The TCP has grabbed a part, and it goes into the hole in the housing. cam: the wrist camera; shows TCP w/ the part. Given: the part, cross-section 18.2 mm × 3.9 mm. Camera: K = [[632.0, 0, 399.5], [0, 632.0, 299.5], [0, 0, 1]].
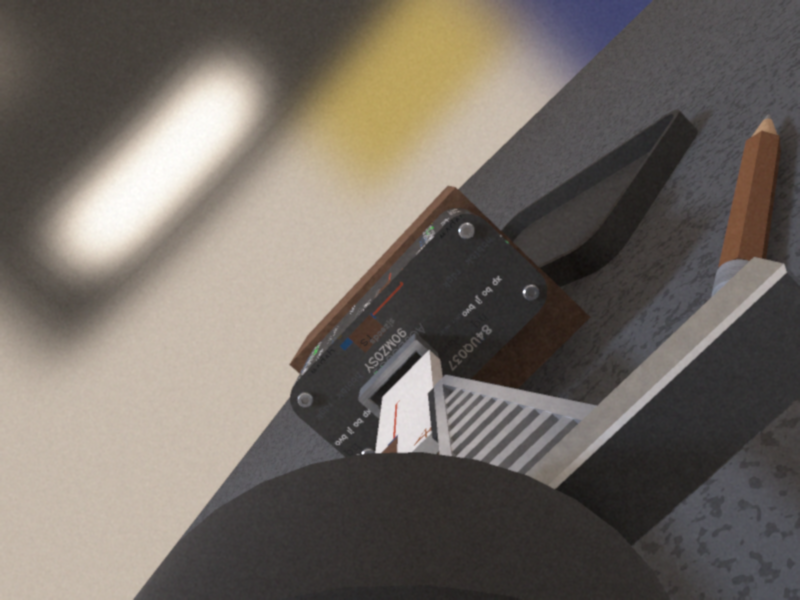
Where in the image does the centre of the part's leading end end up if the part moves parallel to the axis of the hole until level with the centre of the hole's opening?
(411, 374)
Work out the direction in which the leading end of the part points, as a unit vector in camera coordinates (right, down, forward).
[0.02, -0.20, 0.98]
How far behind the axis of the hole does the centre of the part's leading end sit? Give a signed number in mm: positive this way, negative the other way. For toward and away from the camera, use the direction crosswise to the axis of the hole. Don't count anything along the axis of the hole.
-1.7
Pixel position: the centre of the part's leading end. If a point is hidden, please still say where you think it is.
(411, 378)
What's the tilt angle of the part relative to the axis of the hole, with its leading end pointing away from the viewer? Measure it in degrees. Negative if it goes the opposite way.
-1
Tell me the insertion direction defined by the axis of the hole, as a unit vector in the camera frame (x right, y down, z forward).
[0.01, -0.19, 0.98]
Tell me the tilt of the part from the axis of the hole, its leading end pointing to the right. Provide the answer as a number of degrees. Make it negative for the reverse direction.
+1
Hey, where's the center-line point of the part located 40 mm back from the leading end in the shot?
(410, 441)
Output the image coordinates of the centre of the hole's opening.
(398, 380)
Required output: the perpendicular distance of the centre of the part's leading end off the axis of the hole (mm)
3.8 mm
